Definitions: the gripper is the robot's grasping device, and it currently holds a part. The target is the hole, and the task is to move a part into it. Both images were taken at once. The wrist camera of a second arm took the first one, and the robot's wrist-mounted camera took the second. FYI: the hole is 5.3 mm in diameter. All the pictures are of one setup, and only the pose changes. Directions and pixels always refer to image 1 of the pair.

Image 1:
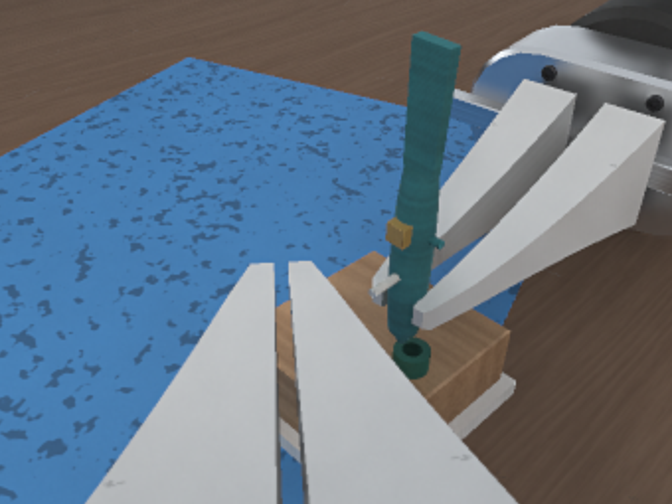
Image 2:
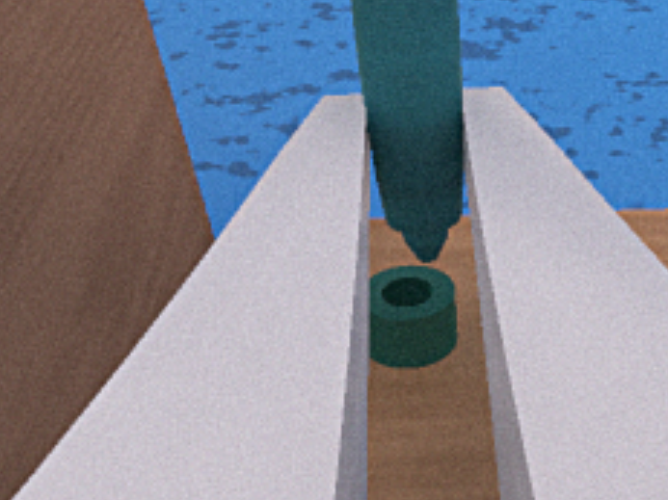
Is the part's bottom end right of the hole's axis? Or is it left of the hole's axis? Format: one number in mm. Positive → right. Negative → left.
-2.9
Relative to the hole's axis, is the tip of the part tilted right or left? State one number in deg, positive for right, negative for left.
0
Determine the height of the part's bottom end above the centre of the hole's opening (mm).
2.7

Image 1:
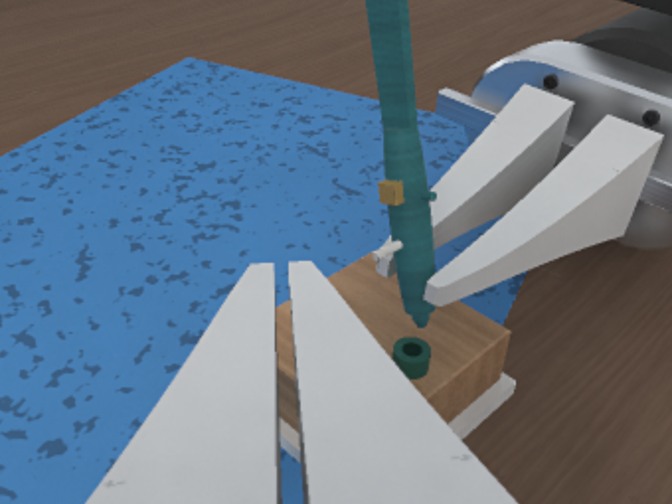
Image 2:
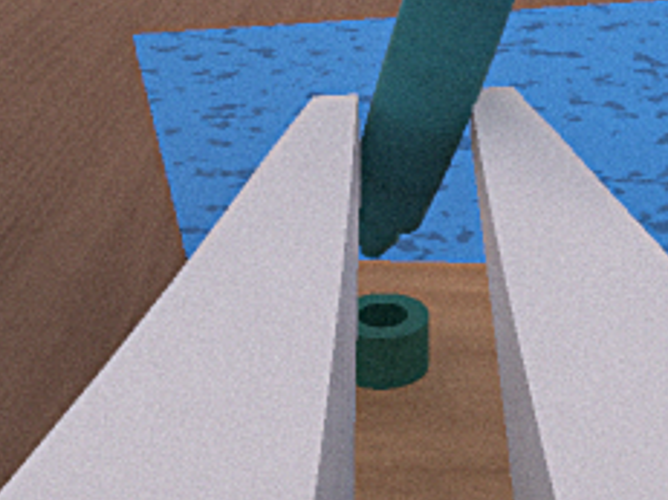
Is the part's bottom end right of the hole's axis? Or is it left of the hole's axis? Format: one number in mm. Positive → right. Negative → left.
1.7
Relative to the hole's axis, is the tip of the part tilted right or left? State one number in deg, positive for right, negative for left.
12
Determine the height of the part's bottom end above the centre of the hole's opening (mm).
7.7

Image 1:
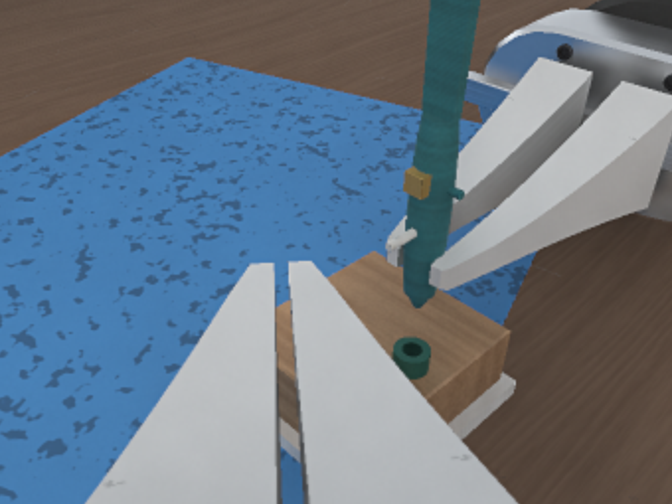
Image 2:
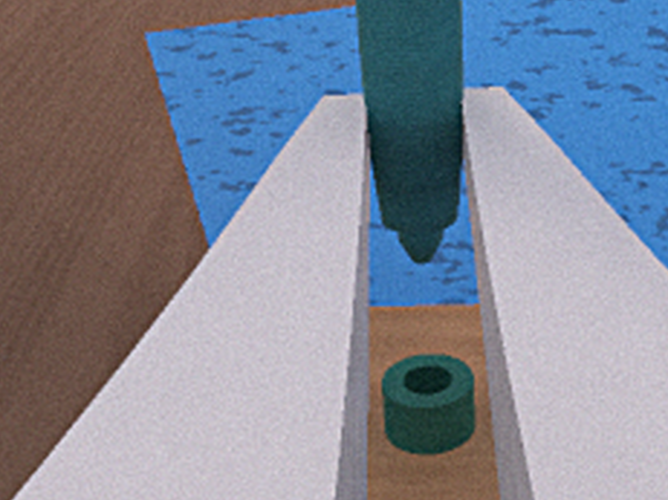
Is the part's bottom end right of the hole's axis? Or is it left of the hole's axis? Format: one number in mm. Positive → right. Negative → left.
0.0
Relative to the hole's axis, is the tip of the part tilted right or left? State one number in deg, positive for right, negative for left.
0
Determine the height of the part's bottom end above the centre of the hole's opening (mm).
14.5

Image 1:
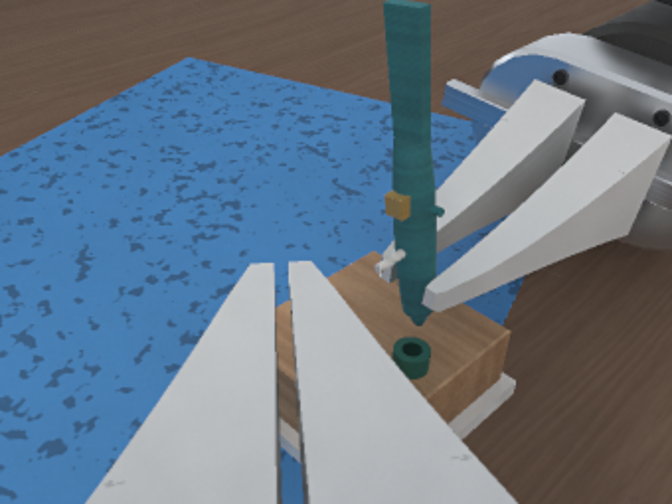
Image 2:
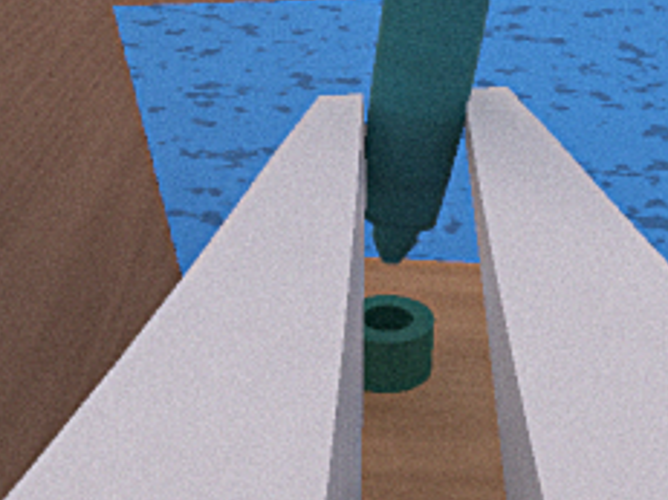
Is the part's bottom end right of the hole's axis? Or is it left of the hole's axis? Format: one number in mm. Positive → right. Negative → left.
0.9
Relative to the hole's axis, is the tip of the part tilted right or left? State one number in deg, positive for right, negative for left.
7
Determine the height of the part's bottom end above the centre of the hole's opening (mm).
7.6
